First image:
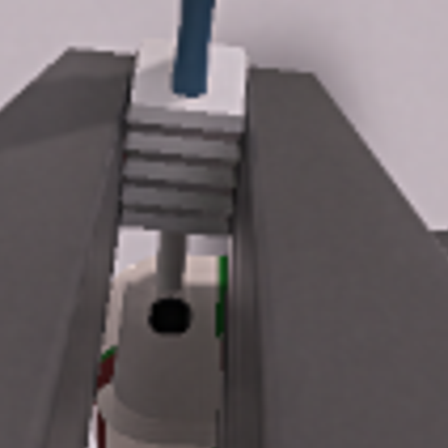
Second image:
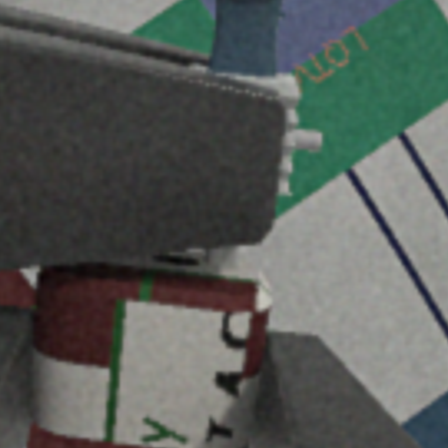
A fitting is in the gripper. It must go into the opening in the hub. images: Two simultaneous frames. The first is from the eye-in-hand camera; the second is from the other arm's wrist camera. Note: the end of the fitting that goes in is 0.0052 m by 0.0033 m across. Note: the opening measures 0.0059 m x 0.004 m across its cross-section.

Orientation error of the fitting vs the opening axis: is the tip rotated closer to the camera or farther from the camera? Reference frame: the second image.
Farther
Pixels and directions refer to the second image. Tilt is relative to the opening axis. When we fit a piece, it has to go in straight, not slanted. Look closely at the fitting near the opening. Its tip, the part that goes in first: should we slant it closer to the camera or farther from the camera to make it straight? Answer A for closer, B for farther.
A
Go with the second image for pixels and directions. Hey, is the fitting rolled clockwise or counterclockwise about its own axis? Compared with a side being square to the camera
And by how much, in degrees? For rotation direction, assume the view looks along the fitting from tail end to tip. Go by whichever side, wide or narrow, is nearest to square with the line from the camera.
Unclear from this view: probably between 12° clockwise and 29° counterclockwise. I'd look again from closer, or from another side.
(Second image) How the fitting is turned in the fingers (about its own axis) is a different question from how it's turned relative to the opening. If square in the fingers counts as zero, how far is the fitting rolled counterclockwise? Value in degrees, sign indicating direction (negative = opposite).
0
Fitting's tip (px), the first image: x=169, y=278
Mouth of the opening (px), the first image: x=170, y=316
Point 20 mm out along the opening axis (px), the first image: x=176, y=157
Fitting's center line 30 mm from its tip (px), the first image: x=194, y=38
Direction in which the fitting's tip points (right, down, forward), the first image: [-0.10, 0.85, 0.52]
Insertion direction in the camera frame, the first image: [-0.05, 0.87, 0.50]
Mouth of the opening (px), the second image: x=176, y=260
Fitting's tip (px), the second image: x=222, y=263
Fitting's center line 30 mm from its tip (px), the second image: x=244, y=43
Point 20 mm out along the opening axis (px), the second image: x=192, y=114
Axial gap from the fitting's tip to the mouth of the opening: 0.3 mm
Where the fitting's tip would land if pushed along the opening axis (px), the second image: x=222, y=264
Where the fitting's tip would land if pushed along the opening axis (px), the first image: x=169, y=280
